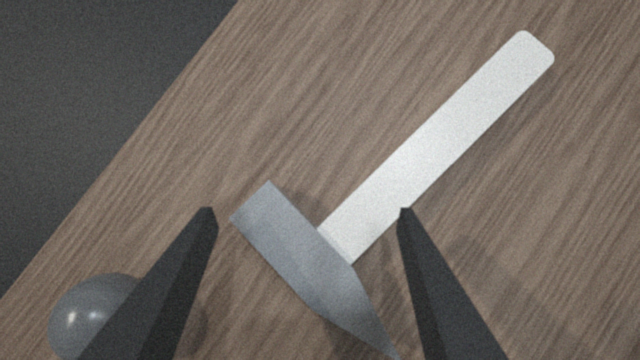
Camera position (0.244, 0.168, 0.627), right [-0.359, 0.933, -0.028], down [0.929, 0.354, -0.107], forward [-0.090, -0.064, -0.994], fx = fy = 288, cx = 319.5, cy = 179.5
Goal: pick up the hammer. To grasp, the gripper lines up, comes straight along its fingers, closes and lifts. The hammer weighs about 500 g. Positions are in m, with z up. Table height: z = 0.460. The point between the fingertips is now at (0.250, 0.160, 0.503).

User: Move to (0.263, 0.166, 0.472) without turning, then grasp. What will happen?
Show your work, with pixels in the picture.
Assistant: Open fingertips: (238, 241) and (385, 242)
Their height above the table: 0.012 m
Way in: clear.
The fingers overlap it by 0.029 m from their tips.
Width at the pads: 0.064 m
Once gripped, the pads press on it about 10° from head-on.
Weight: about 500 g
Center of mass: (321, 247)
The pads can hold that.
Answer: It's held firmly, and lifts cleanly.

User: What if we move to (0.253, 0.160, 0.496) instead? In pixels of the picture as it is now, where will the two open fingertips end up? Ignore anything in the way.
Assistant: (218, 223) and (392, 224)

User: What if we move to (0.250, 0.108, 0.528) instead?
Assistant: (54, 165) and (273, 165)

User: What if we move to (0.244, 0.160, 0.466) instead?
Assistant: (245, 205) and (385, 205)

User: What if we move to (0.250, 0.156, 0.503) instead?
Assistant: (207, 213) and (388, 214)
